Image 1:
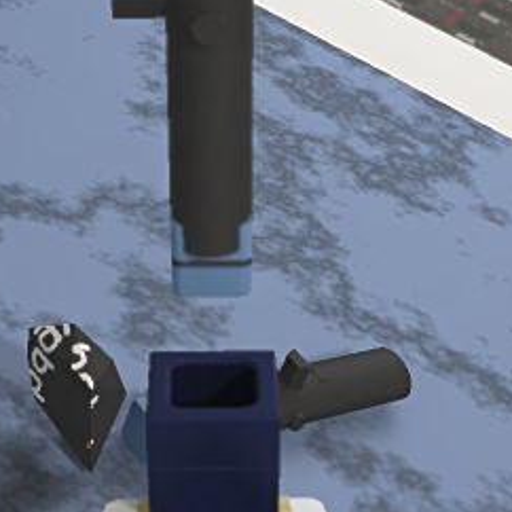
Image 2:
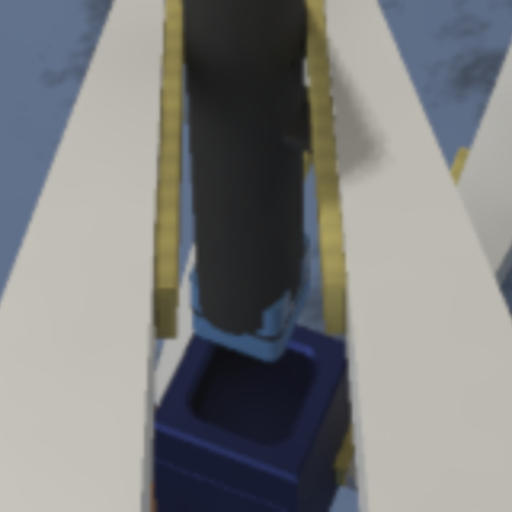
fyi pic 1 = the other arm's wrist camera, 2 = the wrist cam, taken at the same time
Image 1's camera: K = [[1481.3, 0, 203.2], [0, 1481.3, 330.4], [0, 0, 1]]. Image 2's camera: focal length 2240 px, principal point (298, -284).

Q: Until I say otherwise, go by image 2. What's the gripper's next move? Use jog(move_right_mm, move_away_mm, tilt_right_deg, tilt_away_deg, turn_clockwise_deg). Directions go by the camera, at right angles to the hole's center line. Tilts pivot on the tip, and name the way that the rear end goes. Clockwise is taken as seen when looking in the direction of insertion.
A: jog(0.1, 0.2, 0, 0, 0)

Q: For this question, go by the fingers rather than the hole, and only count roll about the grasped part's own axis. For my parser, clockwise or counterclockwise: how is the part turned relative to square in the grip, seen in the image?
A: clockwise

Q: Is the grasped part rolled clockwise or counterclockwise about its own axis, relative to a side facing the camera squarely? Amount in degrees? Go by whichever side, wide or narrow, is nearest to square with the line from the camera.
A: 24° clockwise

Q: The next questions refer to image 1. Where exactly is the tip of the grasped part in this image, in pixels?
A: (211, 279)

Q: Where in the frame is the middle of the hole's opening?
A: (212, 382)

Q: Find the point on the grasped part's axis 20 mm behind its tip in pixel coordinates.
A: (210, 113)

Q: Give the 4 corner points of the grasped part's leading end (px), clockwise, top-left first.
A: (175, 262), (247, 261), (249, 296), (174, 297)

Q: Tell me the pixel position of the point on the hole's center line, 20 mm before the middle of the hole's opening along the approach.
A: (211, 229)

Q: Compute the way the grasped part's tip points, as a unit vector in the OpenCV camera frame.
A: [0.01, 0.87, 0.50]

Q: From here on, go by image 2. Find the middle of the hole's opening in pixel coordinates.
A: (253, 382)

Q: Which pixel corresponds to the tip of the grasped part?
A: (251, 310)

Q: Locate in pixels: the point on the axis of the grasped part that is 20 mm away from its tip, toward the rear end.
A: (248, 188)

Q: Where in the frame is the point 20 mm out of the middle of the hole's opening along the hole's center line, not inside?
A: (251, 271)

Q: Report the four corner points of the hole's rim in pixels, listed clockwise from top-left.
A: (226, 321), (321, 356), (282, 446), (184, 409)

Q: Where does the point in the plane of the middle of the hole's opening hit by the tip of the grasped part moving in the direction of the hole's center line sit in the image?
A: (252, 384)

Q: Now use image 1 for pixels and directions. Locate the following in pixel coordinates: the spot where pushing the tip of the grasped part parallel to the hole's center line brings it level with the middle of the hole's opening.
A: (212, 381)
